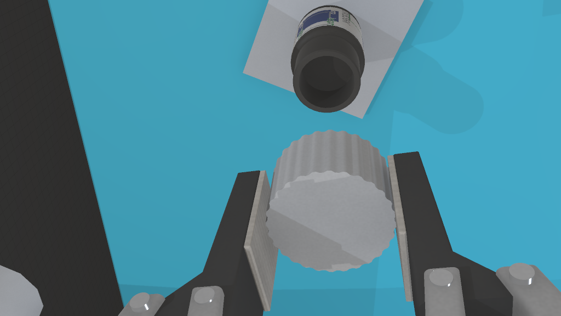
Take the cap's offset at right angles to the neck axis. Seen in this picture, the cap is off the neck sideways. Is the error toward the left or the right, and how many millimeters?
Toward the right, 3 mm
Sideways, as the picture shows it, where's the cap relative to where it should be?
Too far right
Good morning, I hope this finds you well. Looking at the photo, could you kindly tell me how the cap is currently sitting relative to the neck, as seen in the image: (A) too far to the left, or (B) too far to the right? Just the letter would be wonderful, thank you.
B
